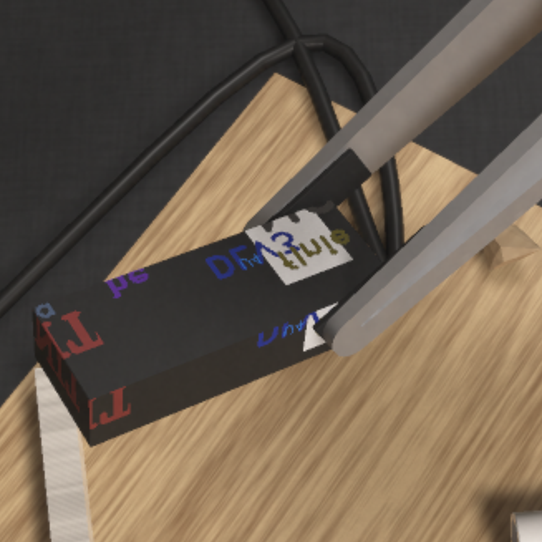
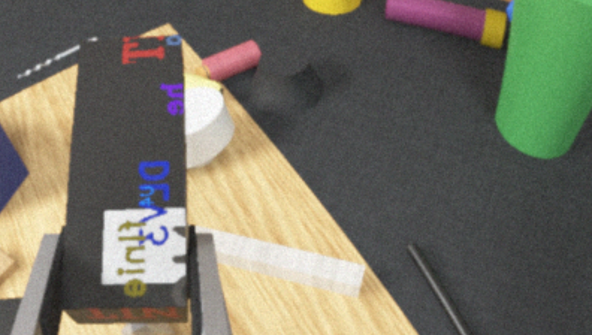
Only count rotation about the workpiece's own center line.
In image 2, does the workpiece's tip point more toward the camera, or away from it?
away
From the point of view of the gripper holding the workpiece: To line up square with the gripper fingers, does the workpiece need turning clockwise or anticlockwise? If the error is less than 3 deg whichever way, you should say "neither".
clockwise
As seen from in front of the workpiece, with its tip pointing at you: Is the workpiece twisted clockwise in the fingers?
yes
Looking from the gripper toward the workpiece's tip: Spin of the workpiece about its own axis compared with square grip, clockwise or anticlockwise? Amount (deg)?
anticlockwise, 5 deg
